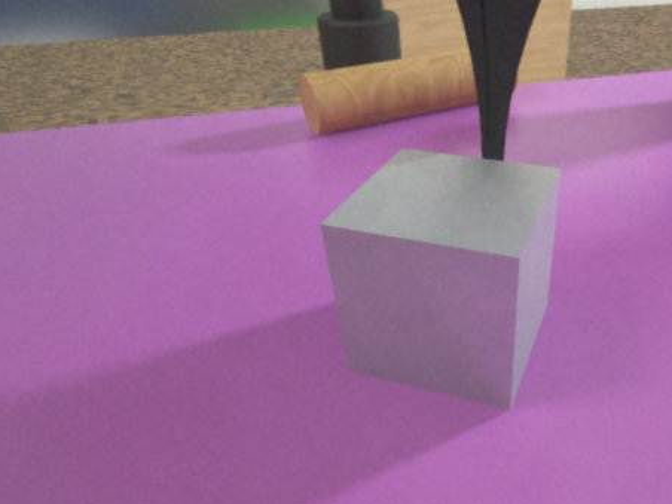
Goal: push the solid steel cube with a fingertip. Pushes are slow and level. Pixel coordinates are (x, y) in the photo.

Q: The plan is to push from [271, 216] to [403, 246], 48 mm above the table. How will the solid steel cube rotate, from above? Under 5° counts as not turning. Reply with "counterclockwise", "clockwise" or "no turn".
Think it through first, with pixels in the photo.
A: In the photo, it goes mostly right.
The center of mass is at [453, 271]. Projected to the push's height, it's at [451, 226].
The push's line passes below the center of mass.
Pushing right, below the center of mass, turns it counterclockwise.
Answer: counterclockwise
